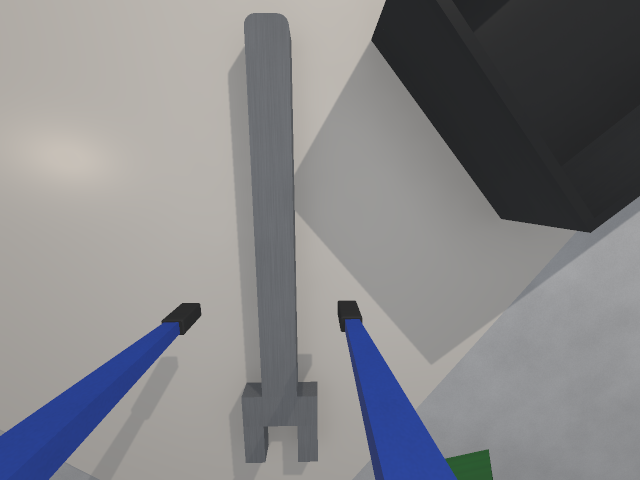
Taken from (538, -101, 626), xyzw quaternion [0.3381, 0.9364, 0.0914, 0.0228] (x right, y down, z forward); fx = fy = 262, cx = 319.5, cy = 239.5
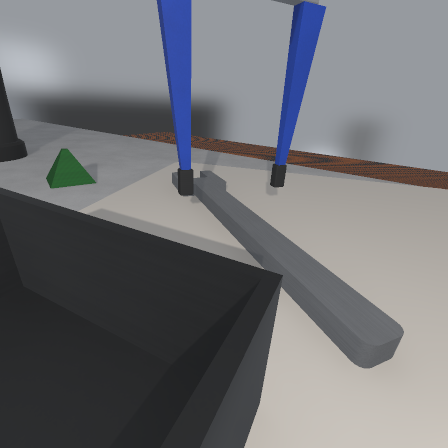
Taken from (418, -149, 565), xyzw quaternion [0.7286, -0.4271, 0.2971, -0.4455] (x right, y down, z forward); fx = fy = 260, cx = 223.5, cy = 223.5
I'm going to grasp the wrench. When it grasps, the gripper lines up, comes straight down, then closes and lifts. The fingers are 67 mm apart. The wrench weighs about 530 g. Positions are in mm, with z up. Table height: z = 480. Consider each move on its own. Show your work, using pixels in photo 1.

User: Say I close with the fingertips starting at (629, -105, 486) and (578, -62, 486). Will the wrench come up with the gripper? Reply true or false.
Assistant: Open fingertips: (185, 291) and (305, 289)
Their height above the table: 6 mm
Way in: clear.
The fingers overlap it by 6 mm from their tips.
Width at the pads: 19 mm
Once gripped, the pads press on it head-on.
Weight: about 530 g
Center of mass: (277, 290), 1 mm horizontally from the middle of where it's gripped
The pads can hold that.
Answer: true

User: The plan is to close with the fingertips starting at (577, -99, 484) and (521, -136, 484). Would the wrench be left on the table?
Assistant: Open fingertips: (263, 239) and (296, 113)
Their height above the table: 4 mm
Way in: a finger hits the wrench at (255, 241).
Answer: Yes
